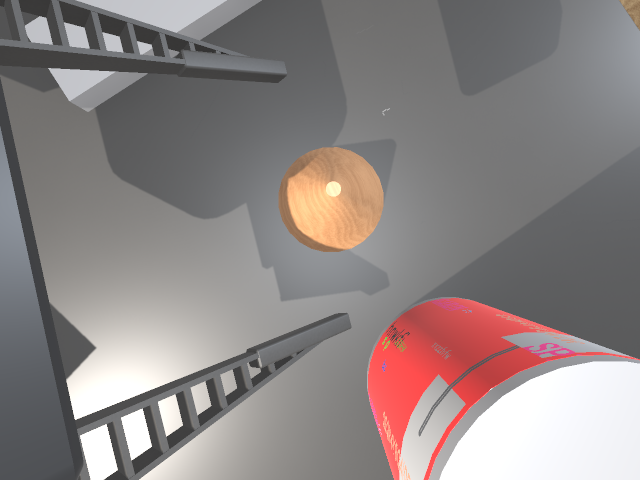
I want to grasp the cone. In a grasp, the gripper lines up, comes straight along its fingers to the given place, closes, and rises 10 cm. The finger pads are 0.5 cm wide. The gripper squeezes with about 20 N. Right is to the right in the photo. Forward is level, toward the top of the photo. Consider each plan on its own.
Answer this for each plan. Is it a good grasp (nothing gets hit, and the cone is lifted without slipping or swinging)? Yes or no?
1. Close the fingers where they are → No
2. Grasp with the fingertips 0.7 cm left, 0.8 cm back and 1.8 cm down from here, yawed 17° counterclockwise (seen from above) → No
